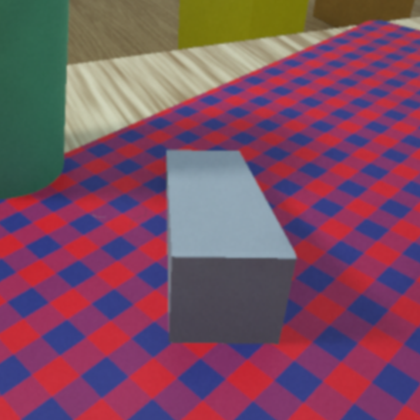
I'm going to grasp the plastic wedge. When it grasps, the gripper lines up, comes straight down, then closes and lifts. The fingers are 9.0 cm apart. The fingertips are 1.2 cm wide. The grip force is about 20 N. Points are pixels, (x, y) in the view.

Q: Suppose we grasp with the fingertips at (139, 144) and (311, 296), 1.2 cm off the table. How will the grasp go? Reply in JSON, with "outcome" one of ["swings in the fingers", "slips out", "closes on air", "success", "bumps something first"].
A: {"outcome": "slips out"}
